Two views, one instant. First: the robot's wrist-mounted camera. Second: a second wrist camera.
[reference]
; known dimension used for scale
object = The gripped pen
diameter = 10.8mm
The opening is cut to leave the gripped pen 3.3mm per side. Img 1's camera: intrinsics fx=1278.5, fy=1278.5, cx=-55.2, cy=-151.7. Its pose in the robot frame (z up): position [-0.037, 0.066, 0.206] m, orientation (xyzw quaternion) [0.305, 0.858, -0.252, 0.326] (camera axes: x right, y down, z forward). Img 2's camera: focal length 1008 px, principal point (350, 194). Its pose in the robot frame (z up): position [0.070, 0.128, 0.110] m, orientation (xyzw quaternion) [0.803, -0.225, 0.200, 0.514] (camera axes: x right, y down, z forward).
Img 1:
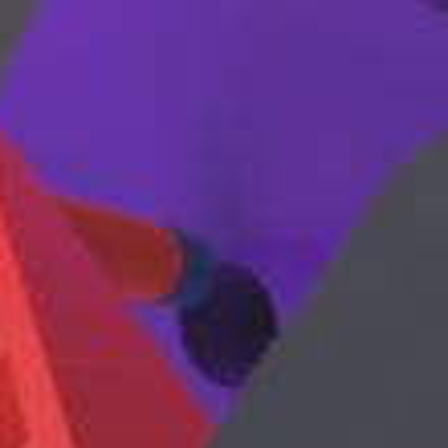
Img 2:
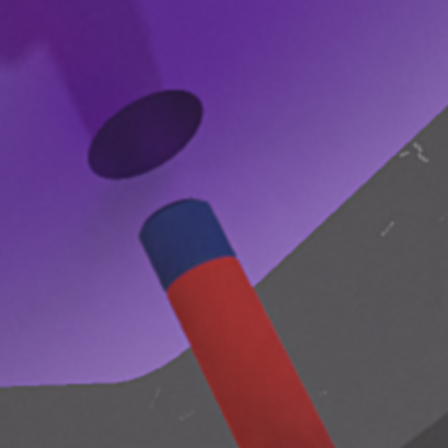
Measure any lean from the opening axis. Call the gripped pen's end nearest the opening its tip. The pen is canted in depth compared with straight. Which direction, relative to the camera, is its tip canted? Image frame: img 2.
Toward the camera

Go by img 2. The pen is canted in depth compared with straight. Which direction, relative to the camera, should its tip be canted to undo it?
Away from the camera

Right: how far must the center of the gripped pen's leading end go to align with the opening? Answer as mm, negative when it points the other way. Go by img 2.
3.1

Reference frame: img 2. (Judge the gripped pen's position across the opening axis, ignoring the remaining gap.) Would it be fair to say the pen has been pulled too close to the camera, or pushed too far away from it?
pushed

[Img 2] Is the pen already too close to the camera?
No

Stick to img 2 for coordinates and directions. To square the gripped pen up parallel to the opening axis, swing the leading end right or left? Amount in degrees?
6° left

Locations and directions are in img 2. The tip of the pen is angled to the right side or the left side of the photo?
It is angled to the right side.
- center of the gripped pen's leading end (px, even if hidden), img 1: (185, 269)
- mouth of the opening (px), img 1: (226, 324)
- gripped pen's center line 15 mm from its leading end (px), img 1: (127, 255)
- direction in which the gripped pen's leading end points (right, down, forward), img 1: [0.66, 0.35, 0.66]
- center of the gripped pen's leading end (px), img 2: (172, 216)
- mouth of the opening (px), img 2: (146, 135)
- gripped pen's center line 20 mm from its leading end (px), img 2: (234, 341)
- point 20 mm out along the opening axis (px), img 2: (221, 247)
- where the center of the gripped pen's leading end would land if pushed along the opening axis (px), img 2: (142, 170)
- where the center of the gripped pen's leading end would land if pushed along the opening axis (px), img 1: (220, 270)

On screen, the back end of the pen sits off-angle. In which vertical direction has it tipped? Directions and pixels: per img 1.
Up
